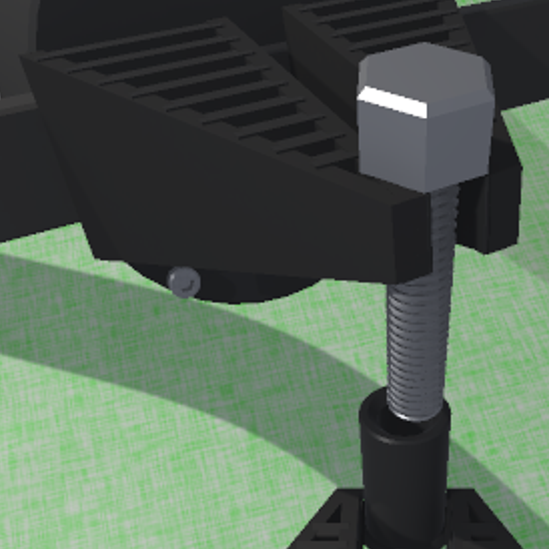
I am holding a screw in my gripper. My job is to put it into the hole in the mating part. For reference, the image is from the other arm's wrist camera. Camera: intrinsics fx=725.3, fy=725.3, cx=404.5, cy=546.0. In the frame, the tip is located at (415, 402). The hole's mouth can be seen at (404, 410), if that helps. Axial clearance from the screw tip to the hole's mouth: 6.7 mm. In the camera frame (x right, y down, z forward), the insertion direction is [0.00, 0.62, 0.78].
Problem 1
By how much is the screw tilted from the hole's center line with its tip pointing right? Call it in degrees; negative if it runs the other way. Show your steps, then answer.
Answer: Tip at (415, 402)
30 mm back along its center line: (421, 195)
If it were straight, that would be at (418, 184)
The difference has a component of 3.4 px right
At about 9.39 px/mm, that's 3.4 / 9.39 = 0.4 mm
Its back end leans asin(0.4 / 30) = 1° that way, so its tip points left
Answer: -1
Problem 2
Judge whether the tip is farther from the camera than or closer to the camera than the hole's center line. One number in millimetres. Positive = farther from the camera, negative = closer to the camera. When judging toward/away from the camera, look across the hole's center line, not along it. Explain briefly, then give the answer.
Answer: Tip at (415, 402), hole at (404, 410)
Gap along the axis ≈ 6.7 mm
Pushed straight in, it lands at (414, 438)
Its miss has a component of 27.2 px closer to the camera
Scale that way ≈ 4.52 px/mm
Offset = 27.2 / 4.52 = 6.0 mm
Answer: -6.0
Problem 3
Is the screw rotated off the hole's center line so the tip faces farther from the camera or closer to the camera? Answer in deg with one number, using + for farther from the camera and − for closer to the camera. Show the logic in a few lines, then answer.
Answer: Tip at (415, 402)
30 mm back along its center line: (421, 195)
If it were straight, that would be at (418, 184)
The difference has a component of 9.8 px closer to the camera
At about 4.45 px/mm, that's 9.8 / 4.45 = 2.2 mm
Its back end leans asin(2.2 / 30) = 4° that way, so its tip points farther from the camera
Answer: 4
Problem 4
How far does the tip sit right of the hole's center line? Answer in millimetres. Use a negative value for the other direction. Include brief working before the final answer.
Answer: Tip at (415, 402), hole at (404, 410)
Gap along the axis ≈ 6.7 mm
Pushed straight in, it lands at (414, 438)
Its miss has a component of 10.0 px right
Scale that way ≈ 6.69 px/mm
Offset = 10.0 / 6.69 = 1.5 mm
Answer: 1.5
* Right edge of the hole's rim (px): (432, 411)
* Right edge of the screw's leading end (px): (442, 403)
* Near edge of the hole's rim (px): (404, 429)
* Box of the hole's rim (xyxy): [377, 393, 432, 429]
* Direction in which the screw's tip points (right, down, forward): [-0.01, 0.57, 0.82]
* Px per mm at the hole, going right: 6.6
